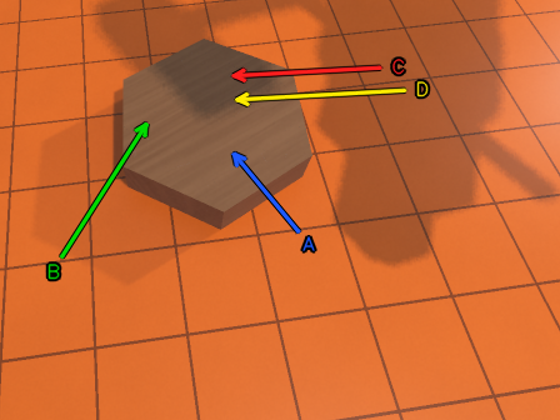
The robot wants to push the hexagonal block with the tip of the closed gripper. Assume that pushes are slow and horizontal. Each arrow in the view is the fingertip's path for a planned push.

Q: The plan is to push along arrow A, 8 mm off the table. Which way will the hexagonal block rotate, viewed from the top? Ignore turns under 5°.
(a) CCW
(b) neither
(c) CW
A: b

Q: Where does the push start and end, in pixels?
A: From (298, 231) to (234, 154)
